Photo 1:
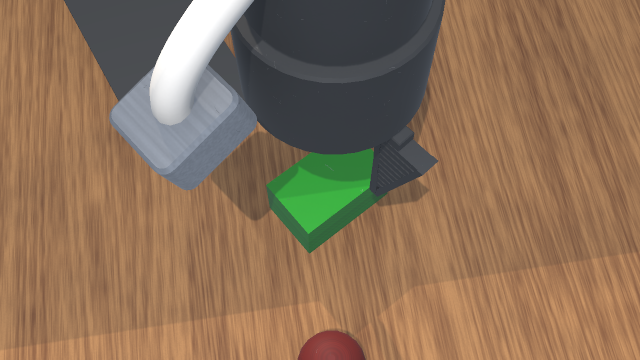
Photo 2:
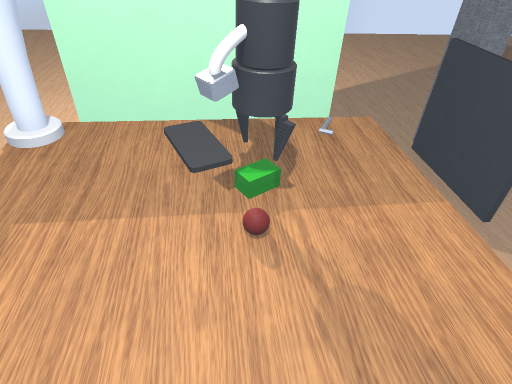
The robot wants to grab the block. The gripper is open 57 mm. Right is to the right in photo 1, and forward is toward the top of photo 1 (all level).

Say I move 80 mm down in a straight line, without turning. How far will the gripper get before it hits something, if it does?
About 62 mm
